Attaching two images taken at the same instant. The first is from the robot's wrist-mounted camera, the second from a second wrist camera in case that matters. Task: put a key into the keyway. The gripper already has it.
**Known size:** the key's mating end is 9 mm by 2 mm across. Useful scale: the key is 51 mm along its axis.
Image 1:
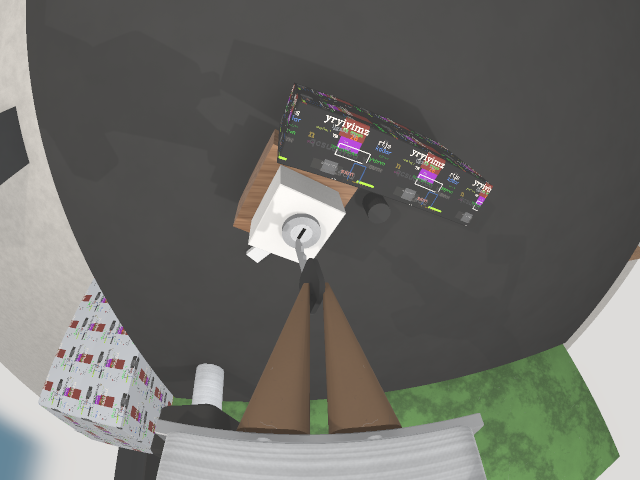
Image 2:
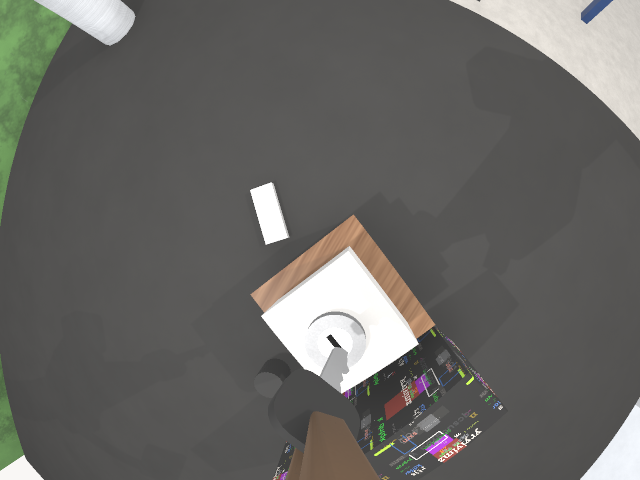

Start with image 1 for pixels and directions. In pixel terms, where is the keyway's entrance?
(301, 233)
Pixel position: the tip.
(297, 240)
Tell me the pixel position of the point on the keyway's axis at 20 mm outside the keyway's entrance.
(303, 252)
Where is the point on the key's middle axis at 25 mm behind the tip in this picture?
(306, 269)
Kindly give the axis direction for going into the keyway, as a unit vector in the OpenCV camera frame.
[-0.11, -0.60, 0.79]
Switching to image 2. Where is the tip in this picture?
(343, 352)
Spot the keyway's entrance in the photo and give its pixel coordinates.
(335, 343)
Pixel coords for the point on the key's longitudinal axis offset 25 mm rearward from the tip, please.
(328, 389)
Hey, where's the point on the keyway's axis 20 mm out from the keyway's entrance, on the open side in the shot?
(331, 364)
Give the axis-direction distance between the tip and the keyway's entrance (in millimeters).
11.6
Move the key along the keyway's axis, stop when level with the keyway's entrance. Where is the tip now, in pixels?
(345, 340)
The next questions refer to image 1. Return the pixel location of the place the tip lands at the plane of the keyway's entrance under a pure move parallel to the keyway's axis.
(296, 229)
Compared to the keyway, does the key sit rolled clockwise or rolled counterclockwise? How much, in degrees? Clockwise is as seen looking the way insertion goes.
12° counterclockwise
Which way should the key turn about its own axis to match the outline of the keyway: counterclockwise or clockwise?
Clockwise
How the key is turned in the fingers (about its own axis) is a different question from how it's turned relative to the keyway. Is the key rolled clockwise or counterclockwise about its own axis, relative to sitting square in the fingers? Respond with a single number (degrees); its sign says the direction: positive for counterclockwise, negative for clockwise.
-19
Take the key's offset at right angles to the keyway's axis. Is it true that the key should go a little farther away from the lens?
Yes
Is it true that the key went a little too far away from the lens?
No
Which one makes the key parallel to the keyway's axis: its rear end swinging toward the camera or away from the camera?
Toward
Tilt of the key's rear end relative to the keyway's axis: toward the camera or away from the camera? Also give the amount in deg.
6° away
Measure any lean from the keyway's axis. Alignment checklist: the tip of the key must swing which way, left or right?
right
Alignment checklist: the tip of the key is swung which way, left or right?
left
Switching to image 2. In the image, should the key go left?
Yes
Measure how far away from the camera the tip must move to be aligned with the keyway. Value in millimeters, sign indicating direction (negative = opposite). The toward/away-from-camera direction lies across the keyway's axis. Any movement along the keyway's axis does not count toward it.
2.0
